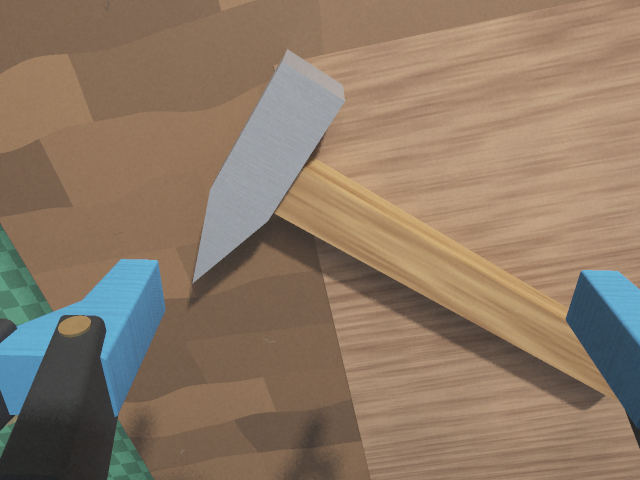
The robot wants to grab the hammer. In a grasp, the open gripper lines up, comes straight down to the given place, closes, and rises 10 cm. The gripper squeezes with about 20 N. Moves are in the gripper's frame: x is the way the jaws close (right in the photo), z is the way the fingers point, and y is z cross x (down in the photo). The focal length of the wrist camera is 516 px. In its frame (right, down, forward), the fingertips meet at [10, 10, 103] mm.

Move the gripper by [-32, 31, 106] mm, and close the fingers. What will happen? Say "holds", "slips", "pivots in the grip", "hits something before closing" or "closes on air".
closes on air

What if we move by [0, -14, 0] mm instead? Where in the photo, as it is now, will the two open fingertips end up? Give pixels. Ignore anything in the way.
[151, 225] and [590, 235]
